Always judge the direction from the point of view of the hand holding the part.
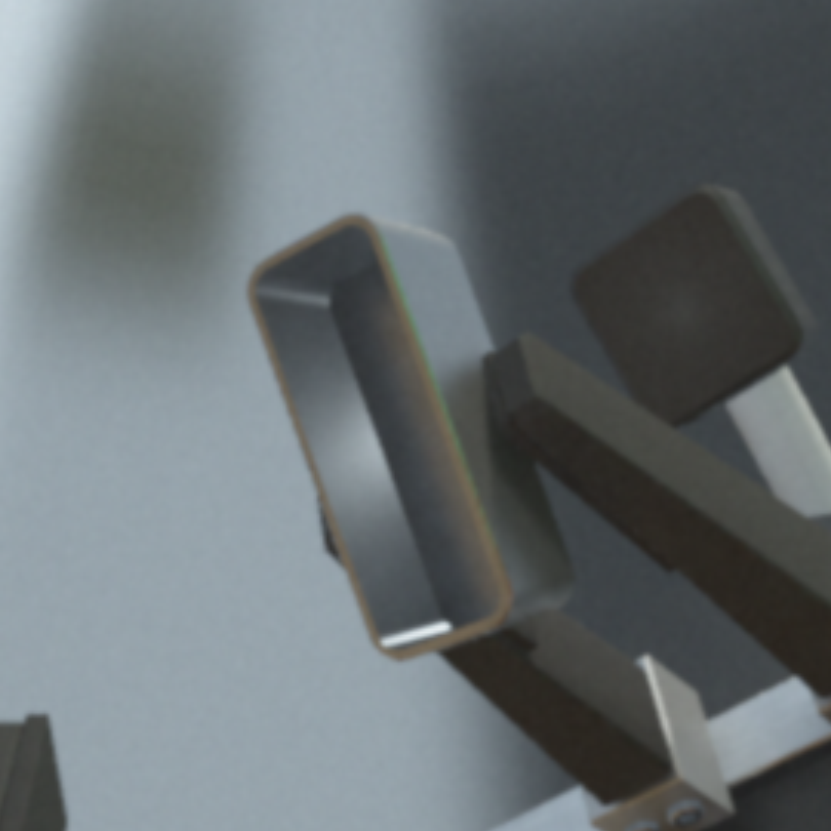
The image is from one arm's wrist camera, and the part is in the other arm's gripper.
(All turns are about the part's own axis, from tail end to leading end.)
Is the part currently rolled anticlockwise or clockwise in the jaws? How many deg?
9 degrees anticlockwise

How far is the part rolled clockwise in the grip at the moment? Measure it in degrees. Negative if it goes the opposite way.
-9

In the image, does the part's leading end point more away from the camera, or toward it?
Toward
